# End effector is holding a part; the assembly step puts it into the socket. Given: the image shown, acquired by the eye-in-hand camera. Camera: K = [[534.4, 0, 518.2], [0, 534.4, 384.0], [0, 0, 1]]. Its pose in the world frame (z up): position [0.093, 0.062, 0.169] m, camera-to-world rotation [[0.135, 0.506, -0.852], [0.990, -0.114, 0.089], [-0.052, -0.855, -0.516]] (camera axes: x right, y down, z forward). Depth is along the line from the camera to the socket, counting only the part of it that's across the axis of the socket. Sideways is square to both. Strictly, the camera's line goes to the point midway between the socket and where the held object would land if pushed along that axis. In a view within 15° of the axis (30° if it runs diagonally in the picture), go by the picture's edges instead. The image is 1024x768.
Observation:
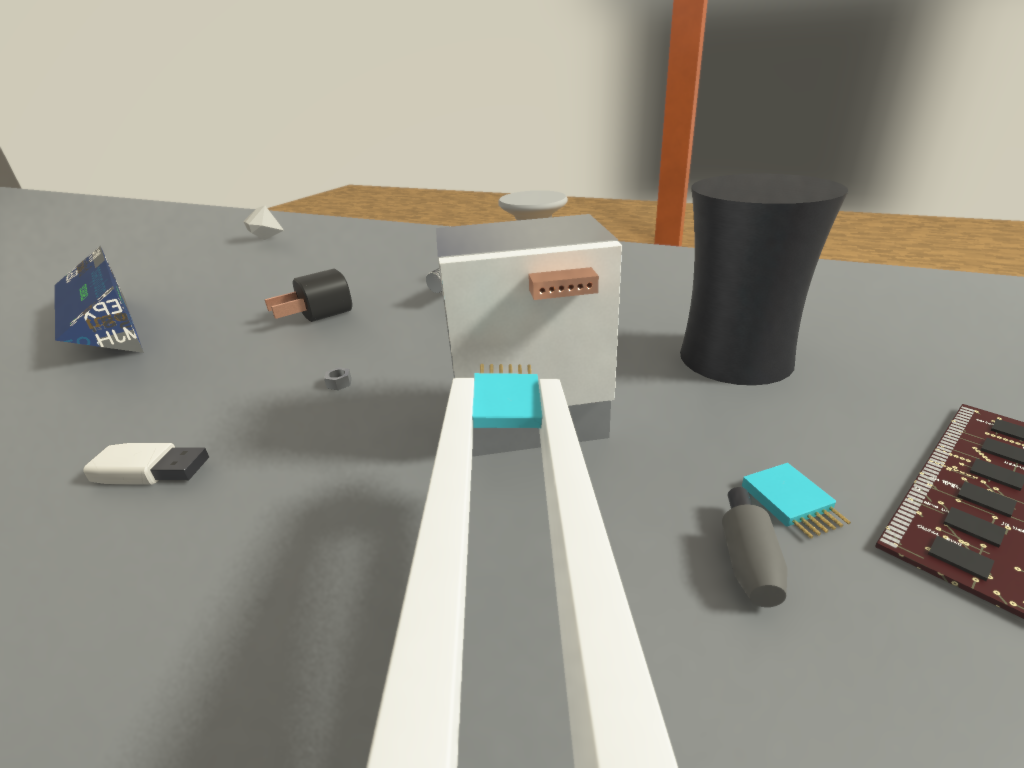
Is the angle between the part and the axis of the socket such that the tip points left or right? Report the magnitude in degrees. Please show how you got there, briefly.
Tip at (505, 365)
20 mm back along its center line: (506, 410)
If it were straight, that would be at (516, 405)
The difference has a component of 11.0 px left
At about 4.16 px/mm, that's 11.0 / 4.16 = 2.6 mm
Its tail end leans asin(2.6 / 20) = 7° that way, so its tip points right
So: right, 7°
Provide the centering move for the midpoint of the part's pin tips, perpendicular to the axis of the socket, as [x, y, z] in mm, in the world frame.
[-0.3, 17.9, 18.6]
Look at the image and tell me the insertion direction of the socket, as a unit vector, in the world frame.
[-1.00, -0.01, 0.00]
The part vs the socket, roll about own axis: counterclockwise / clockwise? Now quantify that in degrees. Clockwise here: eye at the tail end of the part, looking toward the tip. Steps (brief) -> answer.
Across its tip, its midline runs from (480, 365) to (530, 365)
Matched to the socket, that would run from (480, 367) to (530, 364)
So it's rolled about 5° clockwise
So: clockwise, 5°
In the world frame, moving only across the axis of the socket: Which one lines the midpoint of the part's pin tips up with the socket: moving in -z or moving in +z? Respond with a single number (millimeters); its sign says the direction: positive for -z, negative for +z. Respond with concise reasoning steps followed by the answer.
Move right ≈ 22.9 mm, along [-0.01, 0.95, 0.32]
Move away from the camera ≈ -11.8 mm, along [0.00, 0.32, -0.95]
z: 22.9 × 0.32 + -11.8 × -0.95 = 18.5 mm
So: -18.5
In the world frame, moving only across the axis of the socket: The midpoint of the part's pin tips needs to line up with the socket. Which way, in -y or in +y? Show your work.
Move right ≈ 22.9 mm, along [-0.01, 0.95, 0.32]
Move away from the camera ≈ -11.8 mm, along [0.00, 0.32, -0.95]
y: 22.9 × 0.95 + -11.8 × 0.32 = 18.0 mm
So: +y
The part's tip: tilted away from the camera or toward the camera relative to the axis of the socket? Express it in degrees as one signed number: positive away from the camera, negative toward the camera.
-1
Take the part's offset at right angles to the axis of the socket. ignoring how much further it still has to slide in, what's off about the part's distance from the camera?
it's too far
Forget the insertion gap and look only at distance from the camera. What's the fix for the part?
Move it toward the camera.
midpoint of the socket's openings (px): (566, 288)
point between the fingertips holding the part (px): (506, 390)
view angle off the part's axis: 33°
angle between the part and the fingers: 1°
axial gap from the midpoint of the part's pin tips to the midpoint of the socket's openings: 4.3 mm
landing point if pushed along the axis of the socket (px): (503, 358)
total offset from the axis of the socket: 25.8 mm
